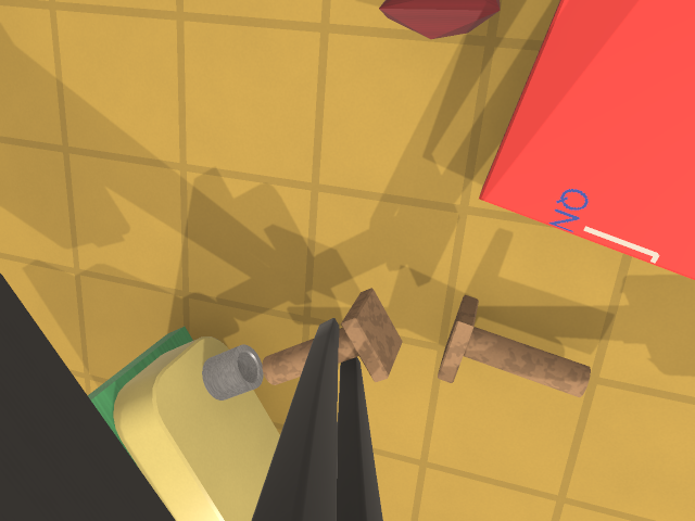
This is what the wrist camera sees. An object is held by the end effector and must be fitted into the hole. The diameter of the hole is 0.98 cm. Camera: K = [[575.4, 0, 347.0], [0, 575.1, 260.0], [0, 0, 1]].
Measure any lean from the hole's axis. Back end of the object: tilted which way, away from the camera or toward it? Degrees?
Toward the camera, 2°
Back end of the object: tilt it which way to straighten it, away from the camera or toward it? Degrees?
Away from the camera, 2°
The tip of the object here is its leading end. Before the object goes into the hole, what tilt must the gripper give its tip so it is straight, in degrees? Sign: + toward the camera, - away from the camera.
+2°
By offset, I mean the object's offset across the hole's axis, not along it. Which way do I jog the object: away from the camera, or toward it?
away
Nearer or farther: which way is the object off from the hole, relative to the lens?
Nearer
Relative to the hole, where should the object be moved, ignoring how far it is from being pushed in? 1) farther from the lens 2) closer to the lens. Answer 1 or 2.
1
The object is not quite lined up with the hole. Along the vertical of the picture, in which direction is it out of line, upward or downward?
Downward
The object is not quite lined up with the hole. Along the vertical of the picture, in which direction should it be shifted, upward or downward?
Upward
